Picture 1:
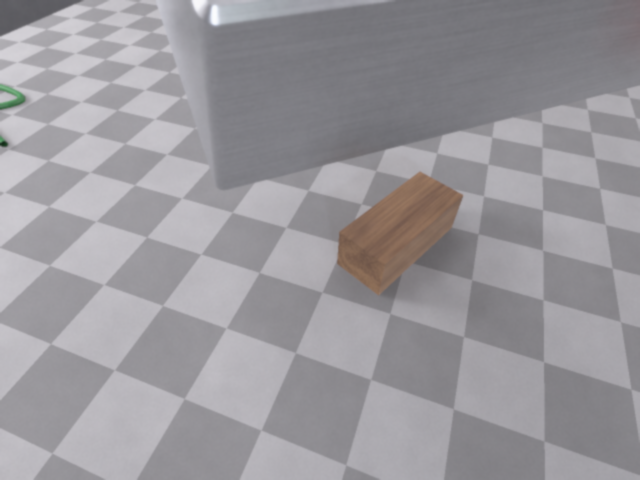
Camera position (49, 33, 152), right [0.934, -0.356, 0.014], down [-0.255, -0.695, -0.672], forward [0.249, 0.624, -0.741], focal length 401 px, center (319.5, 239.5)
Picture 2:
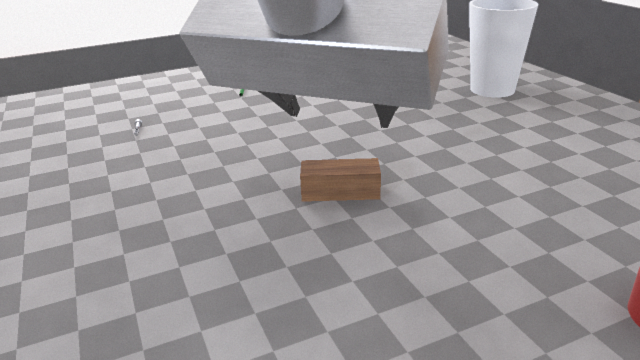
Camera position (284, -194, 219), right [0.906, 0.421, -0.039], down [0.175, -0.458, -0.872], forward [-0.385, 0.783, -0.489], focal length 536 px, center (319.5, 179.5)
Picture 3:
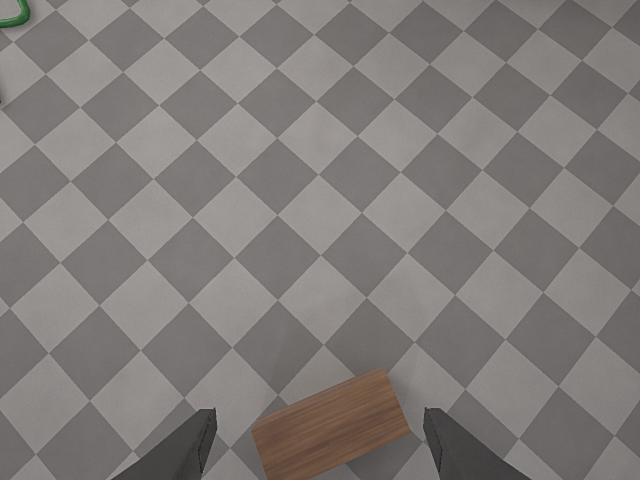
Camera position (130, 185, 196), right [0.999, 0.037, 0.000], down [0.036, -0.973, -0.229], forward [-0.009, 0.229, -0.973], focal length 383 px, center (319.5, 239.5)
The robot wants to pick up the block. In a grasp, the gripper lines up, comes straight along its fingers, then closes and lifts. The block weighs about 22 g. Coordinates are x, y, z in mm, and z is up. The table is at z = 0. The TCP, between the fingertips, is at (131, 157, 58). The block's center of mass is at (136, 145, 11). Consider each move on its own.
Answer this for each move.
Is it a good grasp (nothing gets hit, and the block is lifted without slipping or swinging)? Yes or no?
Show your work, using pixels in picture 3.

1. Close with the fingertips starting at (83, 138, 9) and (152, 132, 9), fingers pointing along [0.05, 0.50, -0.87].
Open fingertips: (212, 434) and (365, 456)
Their height above the table: 9 mm
Way in: clear.
The fingers overlap it by 18 mm from their tips.
They meet a corner or a slope.
That's too steep for friction to hold.
Answer: No

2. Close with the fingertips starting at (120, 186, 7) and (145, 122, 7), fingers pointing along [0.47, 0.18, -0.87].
Open fingertips: (300, 328) and (348, 479)
Their height above the table: 7 mm
Way in: clear.
The fingers overlap it by 21 mm from their tips.
Width at the pads: 26 mm
Once gripped, the pads press on it head-on.
Weight: about 22 g
Center of mass: (330, 424)
The pads can hold that.
Answer: Yes
